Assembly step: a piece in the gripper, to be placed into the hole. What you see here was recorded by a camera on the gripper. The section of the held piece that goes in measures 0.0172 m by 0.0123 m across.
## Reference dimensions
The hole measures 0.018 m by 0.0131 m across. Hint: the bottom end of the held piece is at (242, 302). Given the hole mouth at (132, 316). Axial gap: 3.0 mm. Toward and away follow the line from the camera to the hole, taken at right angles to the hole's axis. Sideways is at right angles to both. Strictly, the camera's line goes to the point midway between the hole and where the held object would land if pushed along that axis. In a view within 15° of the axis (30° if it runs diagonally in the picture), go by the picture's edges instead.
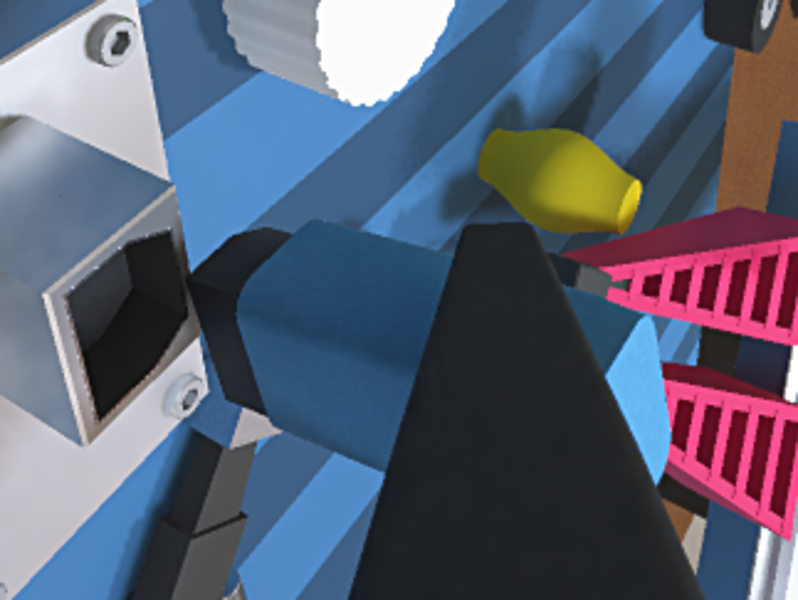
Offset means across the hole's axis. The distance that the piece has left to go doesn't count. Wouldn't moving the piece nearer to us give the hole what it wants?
Yes
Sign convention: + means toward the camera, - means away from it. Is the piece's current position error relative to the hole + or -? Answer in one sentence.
The error is -.
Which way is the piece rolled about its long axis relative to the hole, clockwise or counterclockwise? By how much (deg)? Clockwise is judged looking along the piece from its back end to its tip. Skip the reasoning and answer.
0 degrees
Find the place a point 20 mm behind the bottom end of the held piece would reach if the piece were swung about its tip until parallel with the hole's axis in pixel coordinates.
(385, 375)
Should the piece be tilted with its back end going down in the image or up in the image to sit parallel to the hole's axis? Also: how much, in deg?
Down, 6 degrees
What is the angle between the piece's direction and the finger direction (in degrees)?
58 degrees
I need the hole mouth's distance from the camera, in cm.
13.0 cm
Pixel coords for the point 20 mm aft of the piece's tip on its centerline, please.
(380, 349)
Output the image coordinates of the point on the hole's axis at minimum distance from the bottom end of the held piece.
(153, 327)
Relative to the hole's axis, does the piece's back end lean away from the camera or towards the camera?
Towards
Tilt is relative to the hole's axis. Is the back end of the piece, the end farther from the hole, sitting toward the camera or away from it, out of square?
Toward the camera
